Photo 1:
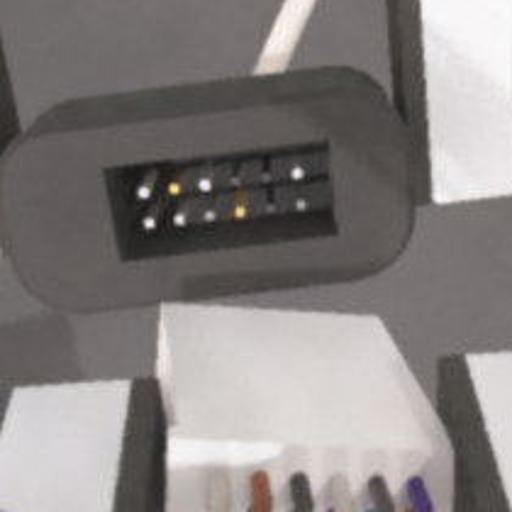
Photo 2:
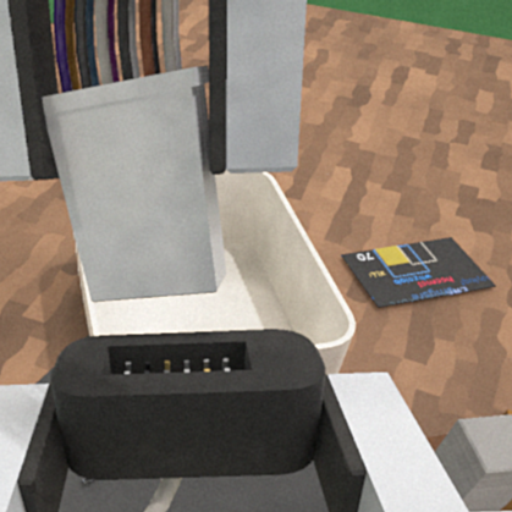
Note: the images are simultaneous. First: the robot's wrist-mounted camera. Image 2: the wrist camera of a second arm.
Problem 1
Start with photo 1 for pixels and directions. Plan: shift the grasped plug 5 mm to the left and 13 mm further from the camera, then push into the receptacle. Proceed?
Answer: Not yet. That move goes the wrong way. Swing the grasped plug's rear end 7.6 degrees to the left, pivoting on its leading end. Twist it 13.5 degrees anticlockwise, as seen from its rear end. Move the grasped plug 5 mm to the left and 13 mm nearer to the camera. Then push it straight in.
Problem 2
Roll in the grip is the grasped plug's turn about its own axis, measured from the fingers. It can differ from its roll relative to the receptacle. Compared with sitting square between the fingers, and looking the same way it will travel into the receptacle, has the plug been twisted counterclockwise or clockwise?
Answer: clockwise
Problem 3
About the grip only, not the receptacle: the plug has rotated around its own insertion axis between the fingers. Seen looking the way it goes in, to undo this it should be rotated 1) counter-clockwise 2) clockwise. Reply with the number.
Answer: 1
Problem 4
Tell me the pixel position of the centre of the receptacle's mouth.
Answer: (222, 202)
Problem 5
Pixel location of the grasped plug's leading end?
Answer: (266, 350)
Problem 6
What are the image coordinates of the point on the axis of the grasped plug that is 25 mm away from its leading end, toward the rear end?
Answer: (307, 472)
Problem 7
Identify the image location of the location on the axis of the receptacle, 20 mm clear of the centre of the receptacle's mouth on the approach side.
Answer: (213, 260)
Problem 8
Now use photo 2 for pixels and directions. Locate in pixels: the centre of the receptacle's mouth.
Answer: (176, 357)
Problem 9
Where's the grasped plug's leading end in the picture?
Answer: (159, 289)
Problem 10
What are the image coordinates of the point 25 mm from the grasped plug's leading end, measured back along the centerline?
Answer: (127, 115)
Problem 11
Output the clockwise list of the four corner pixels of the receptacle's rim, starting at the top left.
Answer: (107, 346), (245, 341), (252, 369), (101, 375)
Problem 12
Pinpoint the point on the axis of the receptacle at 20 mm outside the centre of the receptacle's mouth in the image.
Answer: (170, 219)
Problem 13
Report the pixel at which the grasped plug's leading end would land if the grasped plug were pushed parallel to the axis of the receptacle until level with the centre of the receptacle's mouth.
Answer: (161, 320)
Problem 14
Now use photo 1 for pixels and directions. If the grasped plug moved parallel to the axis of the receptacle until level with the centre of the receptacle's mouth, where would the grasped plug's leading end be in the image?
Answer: (266, 330)
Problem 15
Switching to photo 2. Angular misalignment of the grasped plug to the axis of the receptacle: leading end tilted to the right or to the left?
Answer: right
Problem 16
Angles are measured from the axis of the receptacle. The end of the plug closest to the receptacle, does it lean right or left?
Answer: It leans right.
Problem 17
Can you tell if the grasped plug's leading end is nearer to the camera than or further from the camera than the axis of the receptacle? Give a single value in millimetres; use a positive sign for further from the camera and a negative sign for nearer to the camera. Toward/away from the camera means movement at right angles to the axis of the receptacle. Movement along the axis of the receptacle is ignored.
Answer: 13
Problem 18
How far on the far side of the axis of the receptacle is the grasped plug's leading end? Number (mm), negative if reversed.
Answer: 13
